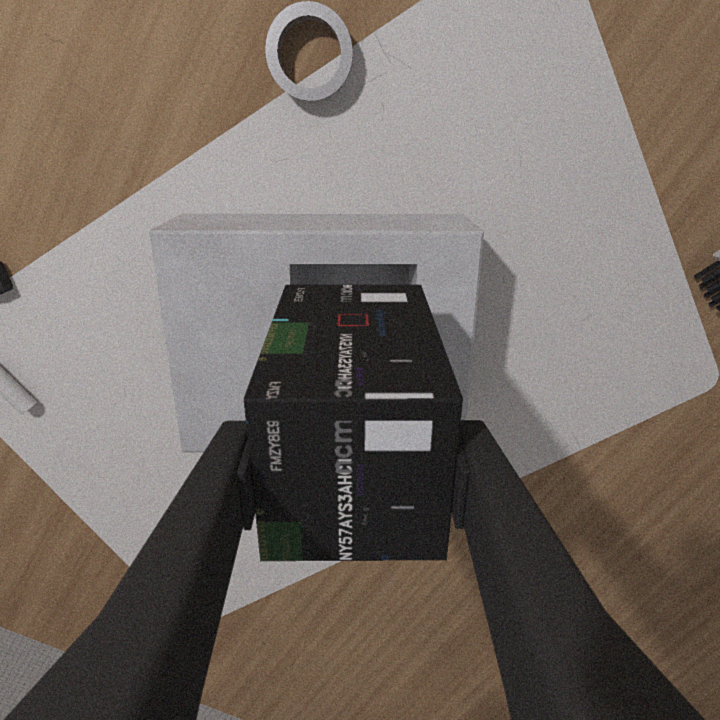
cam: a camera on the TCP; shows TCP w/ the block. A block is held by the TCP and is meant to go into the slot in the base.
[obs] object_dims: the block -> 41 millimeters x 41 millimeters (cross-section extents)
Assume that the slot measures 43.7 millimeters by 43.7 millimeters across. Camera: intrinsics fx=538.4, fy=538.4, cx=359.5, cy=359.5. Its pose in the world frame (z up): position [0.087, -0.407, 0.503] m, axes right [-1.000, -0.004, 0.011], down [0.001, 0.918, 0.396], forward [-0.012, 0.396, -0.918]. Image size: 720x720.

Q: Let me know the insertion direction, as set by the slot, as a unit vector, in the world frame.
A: [0.00, 0.00, -1.00]
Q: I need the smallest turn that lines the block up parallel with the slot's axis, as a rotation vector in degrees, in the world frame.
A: [2, 0, 0]
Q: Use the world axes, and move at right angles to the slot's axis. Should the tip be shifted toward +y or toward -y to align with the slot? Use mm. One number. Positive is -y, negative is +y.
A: -1
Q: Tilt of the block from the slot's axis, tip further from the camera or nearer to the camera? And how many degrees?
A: nearer, 2°
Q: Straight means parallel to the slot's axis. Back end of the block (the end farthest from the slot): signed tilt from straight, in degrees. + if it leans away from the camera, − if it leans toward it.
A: 2°
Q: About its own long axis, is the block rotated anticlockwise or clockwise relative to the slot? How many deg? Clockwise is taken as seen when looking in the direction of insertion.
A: 0°
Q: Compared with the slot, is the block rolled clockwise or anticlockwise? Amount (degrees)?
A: 0°
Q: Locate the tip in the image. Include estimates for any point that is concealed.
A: (353, 345)
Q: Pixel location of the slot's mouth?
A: (353, 324)
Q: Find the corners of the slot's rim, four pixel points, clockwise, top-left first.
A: (289, 264), (417, 264), (412, 379), (294, 379)
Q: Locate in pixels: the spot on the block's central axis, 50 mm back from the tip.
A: (353, 432)
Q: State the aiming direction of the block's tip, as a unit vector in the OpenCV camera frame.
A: [-0.01, -0.43, 0.90]
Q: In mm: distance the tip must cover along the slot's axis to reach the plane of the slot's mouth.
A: 22 mm
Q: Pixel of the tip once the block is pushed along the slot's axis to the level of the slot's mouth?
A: (353, 323)
